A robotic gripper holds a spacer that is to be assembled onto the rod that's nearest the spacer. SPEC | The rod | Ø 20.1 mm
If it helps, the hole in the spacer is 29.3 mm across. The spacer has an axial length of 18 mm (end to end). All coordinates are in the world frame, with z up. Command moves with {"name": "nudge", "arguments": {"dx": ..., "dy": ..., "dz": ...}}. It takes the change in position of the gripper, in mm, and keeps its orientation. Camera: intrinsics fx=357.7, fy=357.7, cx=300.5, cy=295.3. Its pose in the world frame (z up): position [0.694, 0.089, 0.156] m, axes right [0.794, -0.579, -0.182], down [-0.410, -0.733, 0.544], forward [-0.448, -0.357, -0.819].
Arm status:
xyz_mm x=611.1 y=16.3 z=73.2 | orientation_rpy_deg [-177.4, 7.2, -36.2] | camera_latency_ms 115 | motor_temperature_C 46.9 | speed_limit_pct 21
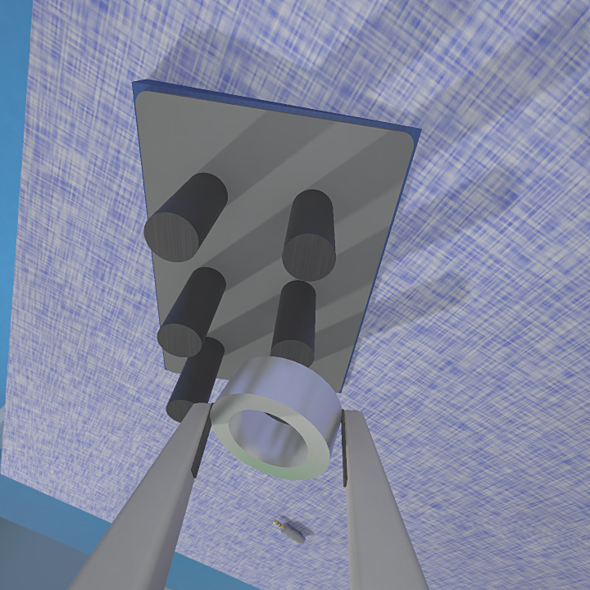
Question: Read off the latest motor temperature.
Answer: 46.9 C
